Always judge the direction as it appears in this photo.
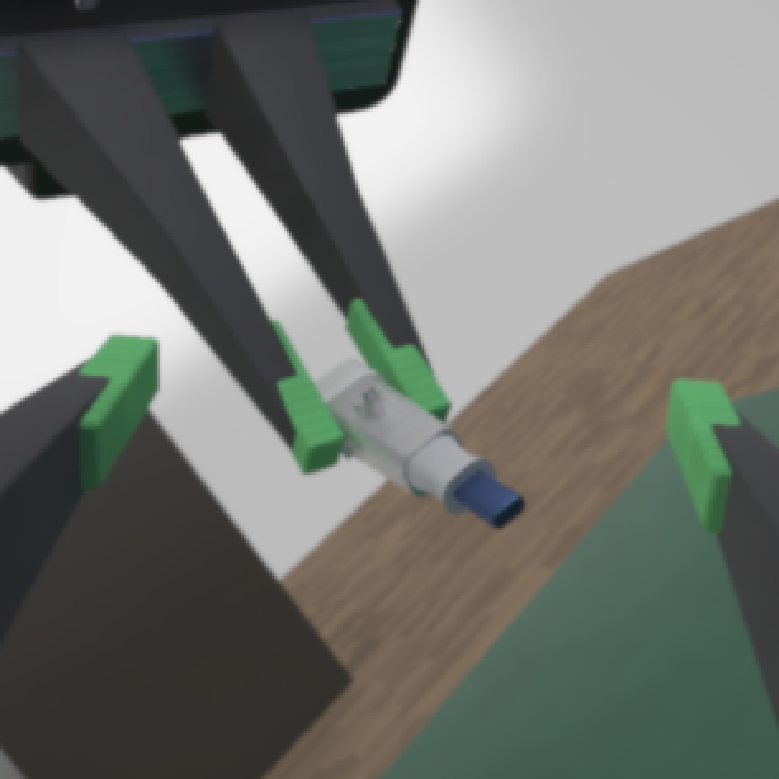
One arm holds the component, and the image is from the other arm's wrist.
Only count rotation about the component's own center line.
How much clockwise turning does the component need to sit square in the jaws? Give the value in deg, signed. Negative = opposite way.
22
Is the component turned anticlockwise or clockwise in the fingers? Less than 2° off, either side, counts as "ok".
Anticlockwise
